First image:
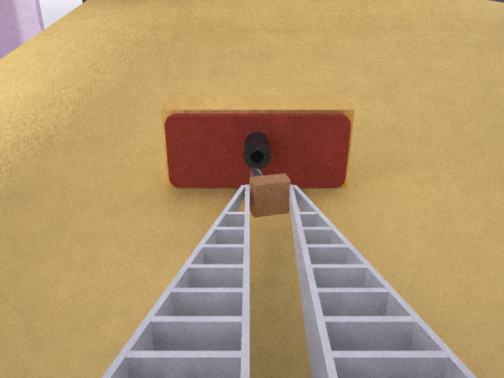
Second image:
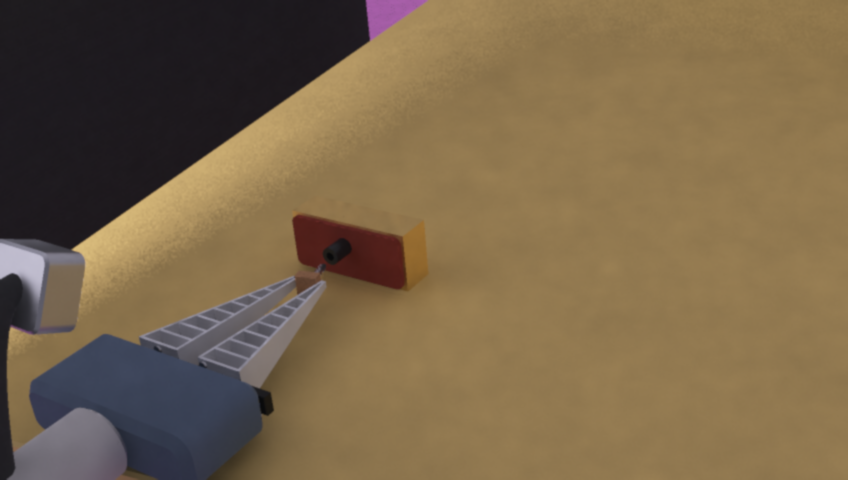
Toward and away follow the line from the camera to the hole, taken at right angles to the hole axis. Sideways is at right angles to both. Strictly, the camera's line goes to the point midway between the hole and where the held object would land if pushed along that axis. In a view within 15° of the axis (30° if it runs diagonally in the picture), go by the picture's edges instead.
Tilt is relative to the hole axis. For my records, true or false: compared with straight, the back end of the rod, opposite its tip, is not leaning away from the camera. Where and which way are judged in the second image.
True
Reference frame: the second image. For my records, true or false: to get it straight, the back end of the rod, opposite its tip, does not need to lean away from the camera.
False
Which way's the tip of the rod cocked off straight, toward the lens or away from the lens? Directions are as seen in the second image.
Away
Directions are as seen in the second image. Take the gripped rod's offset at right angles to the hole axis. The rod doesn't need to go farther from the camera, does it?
No, it doesn't.
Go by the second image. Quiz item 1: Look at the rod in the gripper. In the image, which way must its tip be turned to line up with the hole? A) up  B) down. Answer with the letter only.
B
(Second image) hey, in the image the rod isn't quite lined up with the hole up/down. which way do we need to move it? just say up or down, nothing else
up
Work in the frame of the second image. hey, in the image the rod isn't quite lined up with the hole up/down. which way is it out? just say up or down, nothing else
down
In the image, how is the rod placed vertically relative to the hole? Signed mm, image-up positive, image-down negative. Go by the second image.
-2.3 mm
